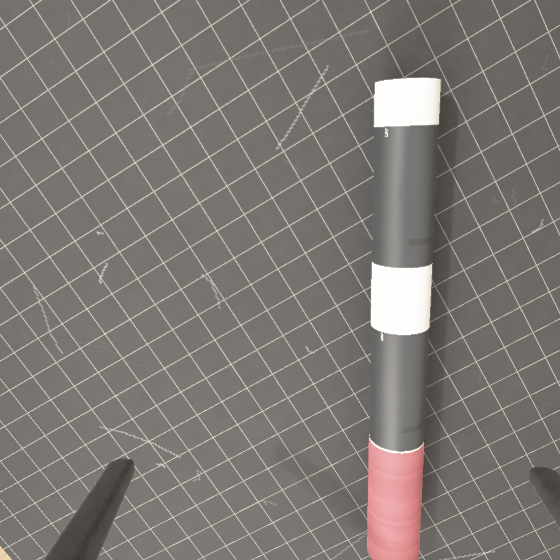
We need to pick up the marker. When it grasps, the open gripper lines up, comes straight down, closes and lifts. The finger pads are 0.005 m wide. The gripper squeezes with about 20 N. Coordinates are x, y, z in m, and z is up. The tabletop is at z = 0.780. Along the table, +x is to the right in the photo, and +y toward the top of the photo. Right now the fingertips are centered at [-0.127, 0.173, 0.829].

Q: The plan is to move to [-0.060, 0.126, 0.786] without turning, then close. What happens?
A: A finger hits the marker on the way in.
